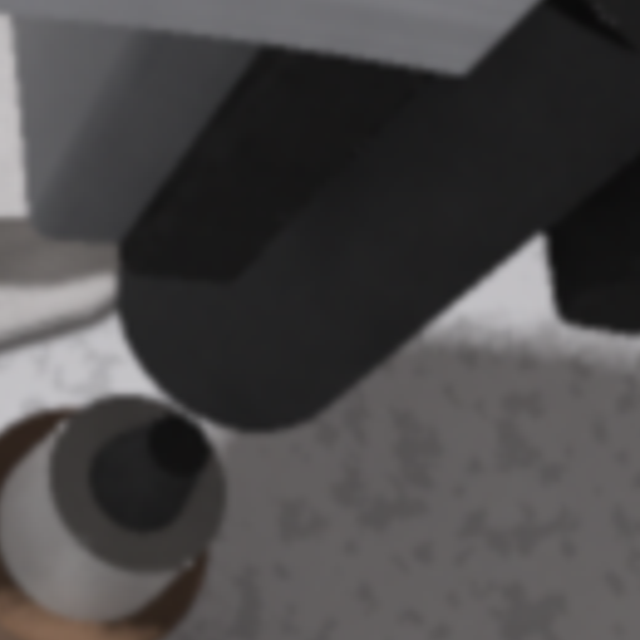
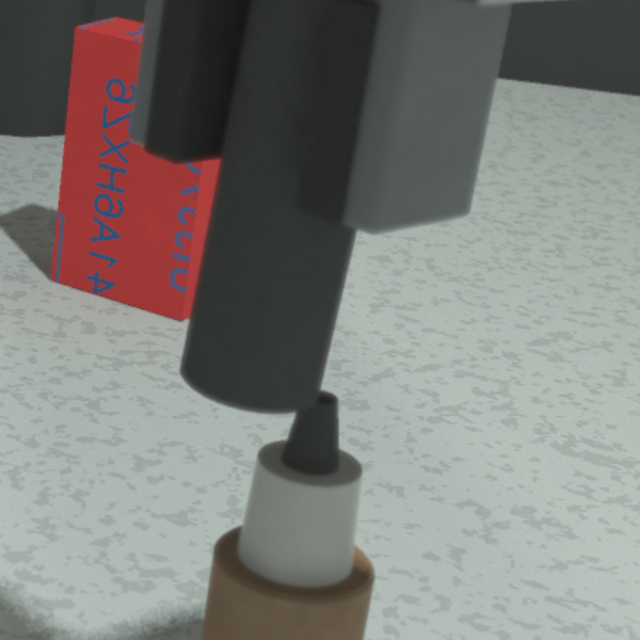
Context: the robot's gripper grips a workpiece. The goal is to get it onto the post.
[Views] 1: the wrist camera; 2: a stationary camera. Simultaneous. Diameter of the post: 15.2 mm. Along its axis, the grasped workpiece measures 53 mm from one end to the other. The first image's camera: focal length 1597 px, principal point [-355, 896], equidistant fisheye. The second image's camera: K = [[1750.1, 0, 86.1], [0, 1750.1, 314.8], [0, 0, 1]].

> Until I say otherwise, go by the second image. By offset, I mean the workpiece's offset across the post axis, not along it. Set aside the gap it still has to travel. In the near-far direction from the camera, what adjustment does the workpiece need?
Move it farther from the camera.
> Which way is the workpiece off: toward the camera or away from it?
Toward the camera, 4.5 mm.
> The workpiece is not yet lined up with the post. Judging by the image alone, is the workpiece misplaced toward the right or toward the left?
Toward the left
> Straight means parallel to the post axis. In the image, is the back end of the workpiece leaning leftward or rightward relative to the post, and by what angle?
Rightward, 3°
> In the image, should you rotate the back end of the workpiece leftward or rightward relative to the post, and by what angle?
Leftward, 3°
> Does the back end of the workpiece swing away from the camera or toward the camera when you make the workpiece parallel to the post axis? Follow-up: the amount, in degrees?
Away, 1°
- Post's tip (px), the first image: [179, 445]
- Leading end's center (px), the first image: [239, 310]
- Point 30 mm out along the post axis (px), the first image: [365, 273]
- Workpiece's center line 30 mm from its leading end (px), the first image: [408, 114]
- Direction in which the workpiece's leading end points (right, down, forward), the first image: [0.05, 0.00, 1.00]
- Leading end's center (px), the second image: [248, 382]
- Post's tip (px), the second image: [320, 397]
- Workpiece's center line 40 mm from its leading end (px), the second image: [314, 74]
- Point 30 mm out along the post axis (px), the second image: [356, 171]
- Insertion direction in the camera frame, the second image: [-0.10, 0.93, 0.36]
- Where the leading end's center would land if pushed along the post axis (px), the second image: [246, 399]
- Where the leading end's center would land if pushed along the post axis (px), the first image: [228, 322]
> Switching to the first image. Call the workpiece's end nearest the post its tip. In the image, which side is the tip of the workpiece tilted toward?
Right
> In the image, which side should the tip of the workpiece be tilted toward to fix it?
Left
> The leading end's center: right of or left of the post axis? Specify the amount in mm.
Right, 4.4 mm
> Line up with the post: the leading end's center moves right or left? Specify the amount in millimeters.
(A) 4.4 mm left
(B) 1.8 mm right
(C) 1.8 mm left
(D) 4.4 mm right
A
